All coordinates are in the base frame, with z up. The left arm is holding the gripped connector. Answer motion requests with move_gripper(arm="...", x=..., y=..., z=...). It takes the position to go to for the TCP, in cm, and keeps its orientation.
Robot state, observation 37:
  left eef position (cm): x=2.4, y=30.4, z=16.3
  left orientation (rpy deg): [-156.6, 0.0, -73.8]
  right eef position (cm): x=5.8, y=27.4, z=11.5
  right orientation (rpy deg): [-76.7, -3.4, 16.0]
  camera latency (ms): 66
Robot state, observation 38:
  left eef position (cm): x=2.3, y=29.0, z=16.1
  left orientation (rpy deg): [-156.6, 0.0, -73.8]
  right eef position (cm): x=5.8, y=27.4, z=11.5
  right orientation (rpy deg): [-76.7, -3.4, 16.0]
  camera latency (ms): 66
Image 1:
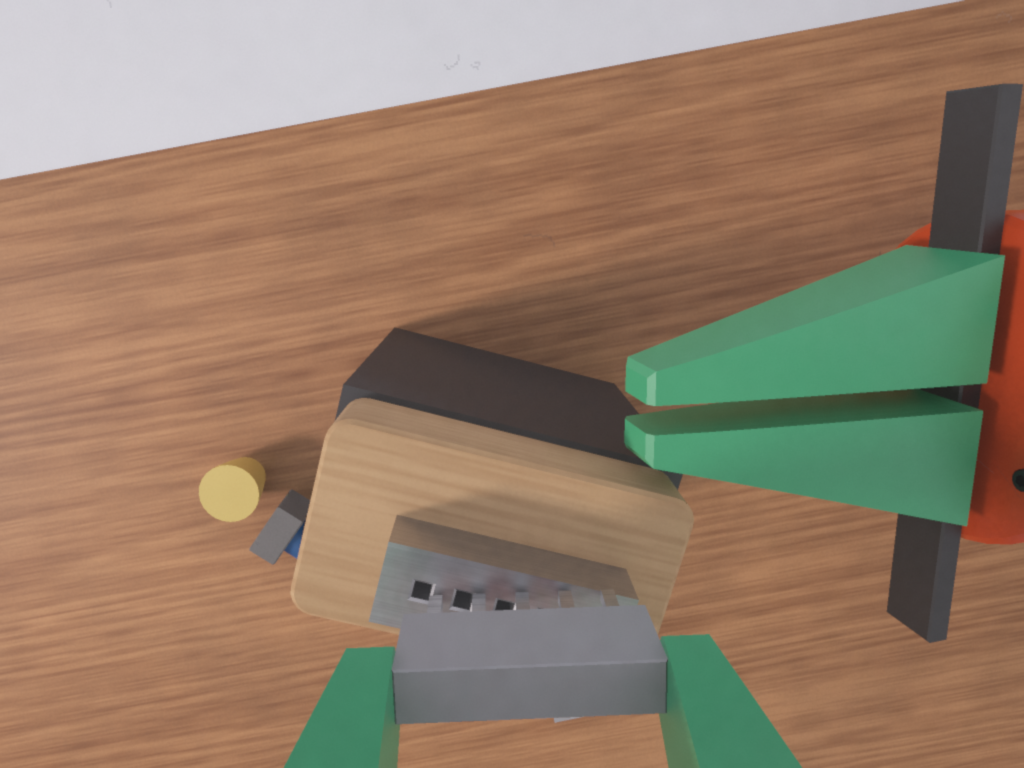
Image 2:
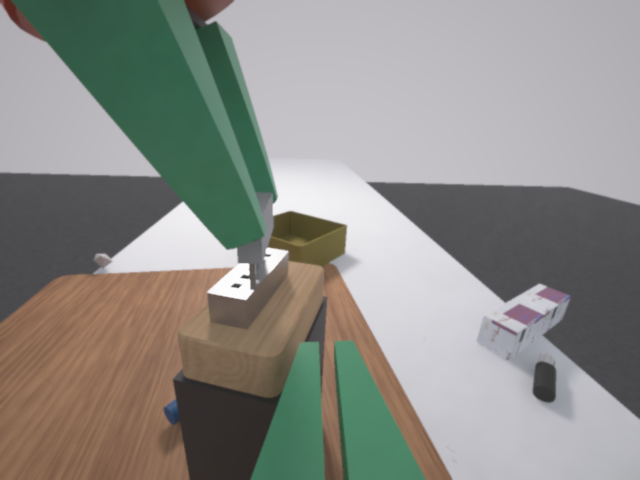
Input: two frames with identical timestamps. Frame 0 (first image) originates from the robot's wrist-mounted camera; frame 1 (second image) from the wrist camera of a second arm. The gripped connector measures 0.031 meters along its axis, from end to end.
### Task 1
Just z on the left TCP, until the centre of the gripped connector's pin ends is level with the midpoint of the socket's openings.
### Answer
move_gripper(arm="left", x=2.3, y=29.0, z=16.0)
